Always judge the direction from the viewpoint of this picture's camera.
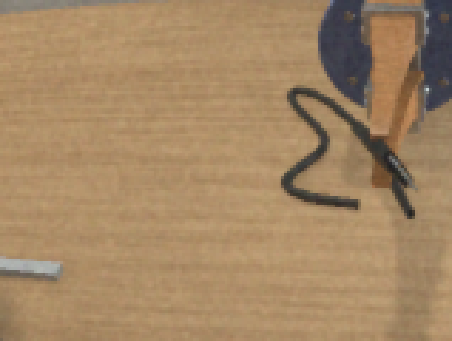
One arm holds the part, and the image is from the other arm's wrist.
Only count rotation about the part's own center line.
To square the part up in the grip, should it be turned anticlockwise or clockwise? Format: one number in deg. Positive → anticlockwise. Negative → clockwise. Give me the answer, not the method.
-30
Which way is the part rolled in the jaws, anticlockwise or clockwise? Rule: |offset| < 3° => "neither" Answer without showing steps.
Anticlockwise
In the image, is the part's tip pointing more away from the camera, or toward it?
Toward
